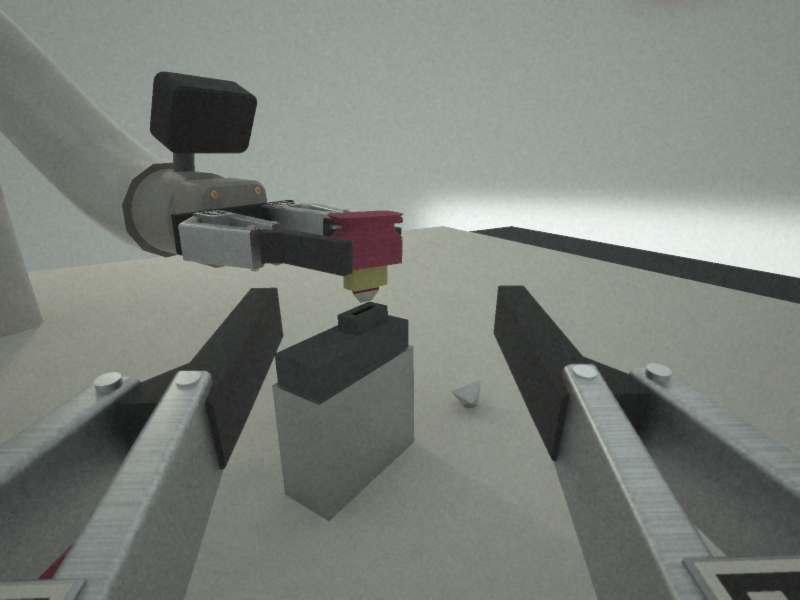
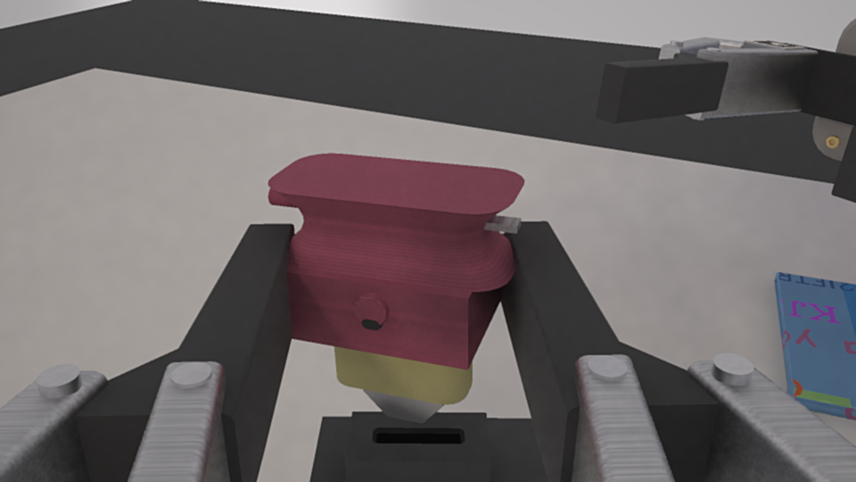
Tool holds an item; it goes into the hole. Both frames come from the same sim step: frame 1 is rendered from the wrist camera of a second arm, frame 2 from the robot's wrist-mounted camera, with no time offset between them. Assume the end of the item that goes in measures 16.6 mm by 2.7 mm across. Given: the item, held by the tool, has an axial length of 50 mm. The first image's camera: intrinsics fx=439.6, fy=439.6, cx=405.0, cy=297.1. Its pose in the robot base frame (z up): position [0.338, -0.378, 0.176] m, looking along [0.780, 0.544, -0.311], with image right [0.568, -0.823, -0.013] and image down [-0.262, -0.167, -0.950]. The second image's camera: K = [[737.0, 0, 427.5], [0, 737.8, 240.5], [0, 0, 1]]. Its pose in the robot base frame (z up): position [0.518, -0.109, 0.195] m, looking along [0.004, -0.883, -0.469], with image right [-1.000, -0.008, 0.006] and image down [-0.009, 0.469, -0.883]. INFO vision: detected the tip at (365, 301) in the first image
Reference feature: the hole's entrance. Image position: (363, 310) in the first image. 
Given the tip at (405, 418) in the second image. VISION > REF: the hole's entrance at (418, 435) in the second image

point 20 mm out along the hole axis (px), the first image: (361, 276)
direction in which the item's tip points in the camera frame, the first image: [-0.03, 0.95, 0.31]
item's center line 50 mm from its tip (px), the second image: (395, 181)
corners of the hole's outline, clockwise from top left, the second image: (376, 430), (460, 430), (461, 441), (375, 440)
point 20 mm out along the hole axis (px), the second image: (418, 354)
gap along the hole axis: 0.45 cm
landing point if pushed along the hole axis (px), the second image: (405, 435)
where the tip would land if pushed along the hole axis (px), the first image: (366, 308)
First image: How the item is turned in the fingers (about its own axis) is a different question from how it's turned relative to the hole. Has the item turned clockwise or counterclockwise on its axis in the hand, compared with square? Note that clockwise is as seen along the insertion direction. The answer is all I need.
clockwise
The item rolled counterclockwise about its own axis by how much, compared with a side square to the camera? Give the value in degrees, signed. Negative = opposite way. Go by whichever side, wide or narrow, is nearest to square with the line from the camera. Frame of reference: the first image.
33
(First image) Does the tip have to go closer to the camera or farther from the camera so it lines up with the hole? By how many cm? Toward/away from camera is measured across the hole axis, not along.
closer, 0.20 cm
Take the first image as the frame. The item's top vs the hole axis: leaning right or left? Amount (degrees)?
right, 3°
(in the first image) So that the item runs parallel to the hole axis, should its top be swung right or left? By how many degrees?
left, 3°
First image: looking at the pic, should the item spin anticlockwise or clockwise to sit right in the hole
anticlockwise
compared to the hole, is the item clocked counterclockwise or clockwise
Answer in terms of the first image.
clockwise
